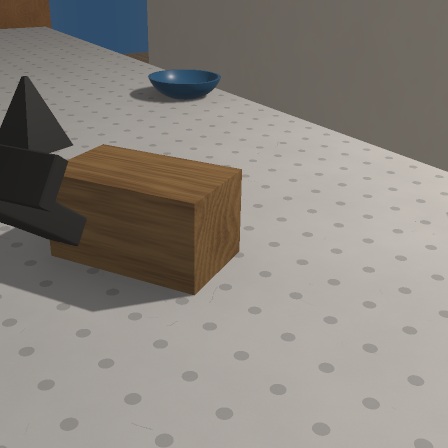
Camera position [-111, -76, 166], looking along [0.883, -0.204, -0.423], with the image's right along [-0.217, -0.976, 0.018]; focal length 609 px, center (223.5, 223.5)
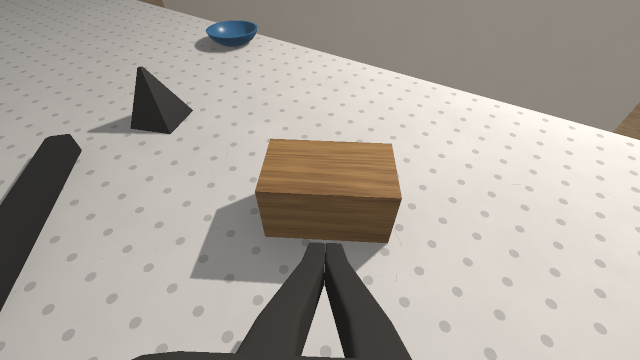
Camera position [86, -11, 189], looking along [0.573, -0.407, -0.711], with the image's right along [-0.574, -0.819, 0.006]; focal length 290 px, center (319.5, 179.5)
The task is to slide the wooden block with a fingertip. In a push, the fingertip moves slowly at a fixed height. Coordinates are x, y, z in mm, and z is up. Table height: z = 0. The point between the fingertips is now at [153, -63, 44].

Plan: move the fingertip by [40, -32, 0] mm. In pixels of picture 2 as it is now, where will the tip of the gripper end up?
[328, 187]

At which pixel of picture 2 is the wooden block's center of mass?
[328, 190]

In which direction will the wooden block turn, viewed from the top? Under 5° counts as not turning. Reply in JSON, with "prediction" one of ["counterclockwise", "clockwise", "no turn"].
{"prediction": "no turn"}
